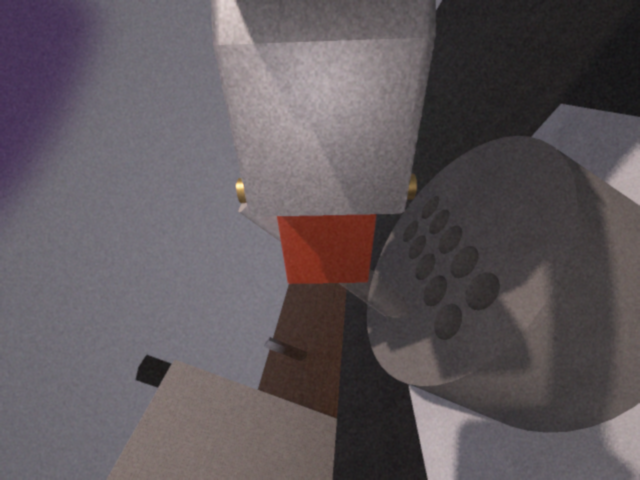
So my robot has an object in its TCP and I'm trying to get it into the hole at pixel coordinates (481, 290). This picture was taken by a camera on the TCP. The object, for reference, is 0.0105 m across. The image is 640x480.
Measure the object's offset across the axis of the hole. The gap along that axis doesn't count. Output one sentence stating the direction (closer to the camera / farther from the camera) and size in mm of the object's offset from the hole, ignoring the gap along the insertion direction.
The object is 18.3 mm farther from the camera.
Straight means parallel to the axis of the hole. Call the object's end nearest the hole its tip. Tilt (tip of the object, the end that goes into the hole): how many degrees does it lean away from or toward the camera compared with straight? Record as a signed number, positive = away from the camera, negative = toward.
15°
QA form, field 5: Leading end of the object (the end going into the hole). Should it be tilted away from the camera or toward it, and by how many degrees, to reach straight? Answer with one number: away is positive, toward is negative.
-15°
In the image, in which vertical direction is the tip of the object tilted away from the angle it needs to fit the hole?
Down
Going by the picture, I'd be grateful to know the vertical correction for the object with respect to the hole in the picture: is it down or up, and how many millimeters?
Up, 19.8 mm
